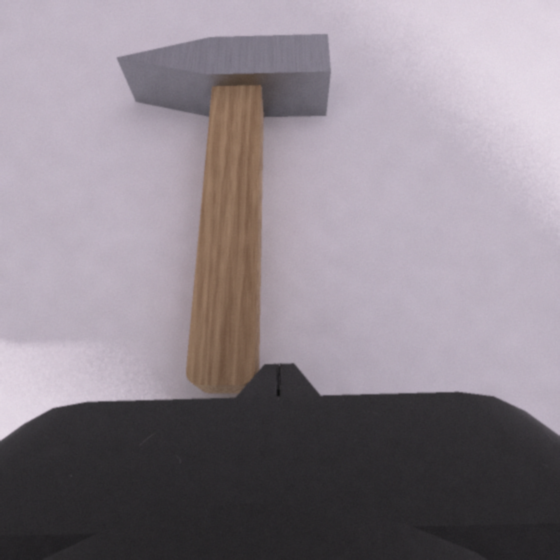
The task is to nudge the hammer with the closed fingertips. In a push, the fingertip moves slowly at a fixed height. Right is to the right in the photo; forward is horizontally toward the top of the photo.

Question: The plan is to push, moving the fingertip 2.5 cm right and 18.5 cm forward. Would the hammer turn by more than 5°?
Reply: Yes
